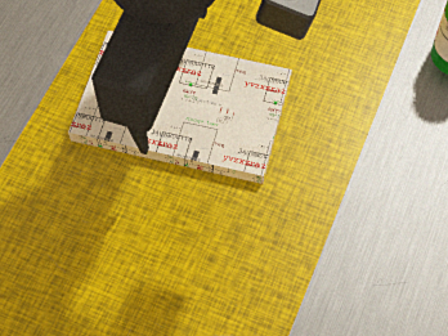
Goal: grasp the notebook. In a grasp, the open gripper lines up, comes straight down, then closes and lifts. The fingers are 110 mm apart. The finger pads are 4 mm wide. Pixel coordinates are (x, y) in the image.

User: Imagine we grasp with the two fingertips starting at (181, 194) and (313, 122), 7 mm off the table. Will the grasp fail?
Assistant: Yes.
